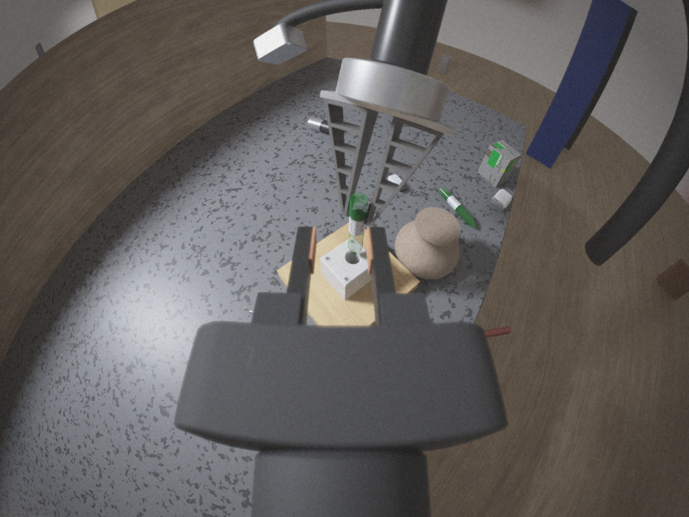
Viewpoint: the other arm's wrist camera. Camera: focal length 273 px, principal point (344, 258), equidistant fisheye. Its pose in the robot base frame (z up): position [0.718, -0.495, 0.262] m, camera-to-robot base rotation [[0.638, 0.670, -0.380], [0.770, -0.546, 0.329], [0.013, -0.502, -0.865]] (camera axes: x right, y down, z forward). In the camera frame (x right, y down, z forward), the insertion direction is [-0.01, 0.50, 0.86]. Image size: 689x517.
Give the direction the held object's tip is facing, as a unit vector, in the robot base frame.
[0.00, 0.00, -1.00]
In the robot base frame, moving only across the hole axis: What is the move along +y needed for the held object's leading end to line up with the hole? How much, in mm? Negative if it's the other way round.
-3.3
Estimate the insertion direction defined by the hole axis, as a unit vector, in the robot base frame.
[0.00, 0.00, -1.00]
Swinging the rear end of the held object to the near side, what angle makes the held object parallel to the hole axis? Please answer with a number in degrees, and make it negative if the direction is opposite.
0.0
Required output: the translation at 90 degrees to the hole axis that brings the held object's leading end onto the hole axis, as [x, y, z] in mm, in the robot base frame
[2.0, -3.3, 0.0]
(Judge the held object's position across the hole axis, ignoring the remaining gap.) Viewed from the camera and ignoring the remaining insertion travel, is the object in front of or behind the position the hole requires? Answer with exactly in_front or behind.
behind
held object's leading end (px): (354, 253)
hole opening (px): (353, 257)
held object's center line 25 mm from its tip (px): (355, 239)
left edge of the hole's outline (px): (346, 256)
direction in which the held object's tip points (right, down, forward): [-0.01, 0.50, 0.86]
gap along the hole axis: 1.9 mm
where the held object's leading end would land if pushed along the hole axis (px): (354, 254)
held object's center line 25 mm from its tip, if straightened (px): (355, 239)
